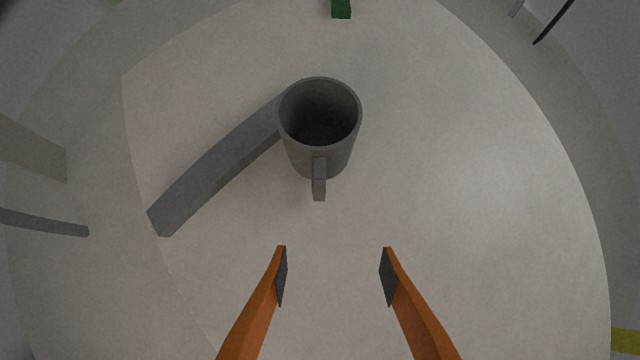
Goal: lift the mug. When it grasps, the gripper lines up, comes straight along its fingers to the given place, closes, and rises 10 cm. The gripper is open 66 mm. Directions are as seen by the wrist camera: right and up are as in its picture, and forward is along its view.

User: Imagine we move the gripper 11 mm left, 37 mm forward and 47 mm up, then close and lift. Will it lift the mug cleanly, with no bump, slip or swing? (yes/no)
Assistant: yes
